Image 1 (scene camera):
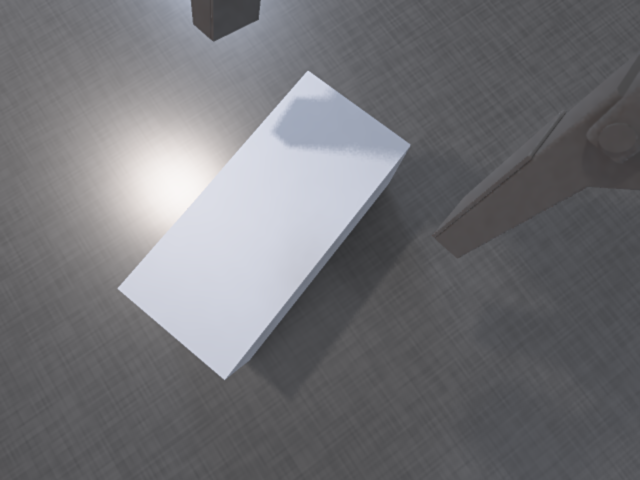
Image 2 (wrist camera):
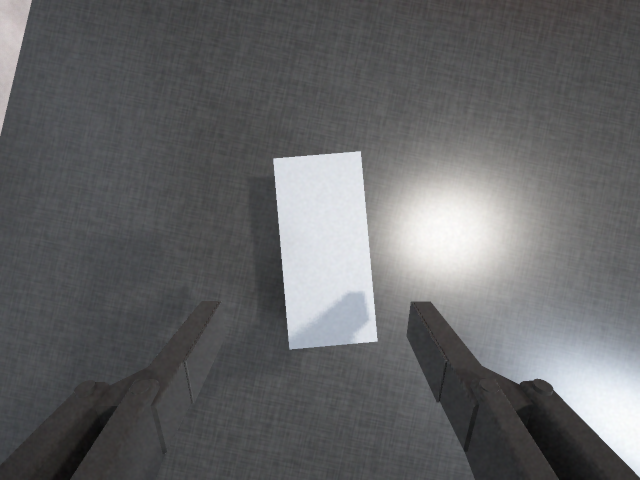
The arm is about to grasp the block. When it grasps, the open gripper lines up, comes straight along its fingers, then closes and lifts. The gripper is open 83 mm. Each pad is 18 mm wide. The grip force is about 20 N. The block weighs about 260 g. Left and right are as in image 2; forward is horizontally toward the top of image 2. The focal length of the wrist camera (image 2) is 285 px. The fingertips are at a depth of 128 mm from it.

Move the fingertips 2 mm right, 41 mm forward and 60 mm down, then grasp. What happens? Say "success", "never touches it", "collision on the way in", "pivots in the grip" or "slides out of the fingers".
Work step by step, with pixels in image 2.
Open fingertips: (256, 231) and (381, 232)
Their height above the table: 28 mm
Way in: clear.
The fingers overlap it by 25 mm from their tips.
Width at the pads: 53 mm
Once gripped, the pads press on it about 5° from head-on.
Weight: about 260 g
Center of mass: (324, 249)
The pads can hold that.
Answer: success

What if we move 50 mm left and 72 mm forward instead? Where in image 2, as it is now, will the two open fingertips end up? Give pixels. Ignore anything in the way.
(112, 158) and (297, 159)

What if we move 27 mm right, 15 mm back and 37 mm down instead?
(291, 328) and (434, 328)
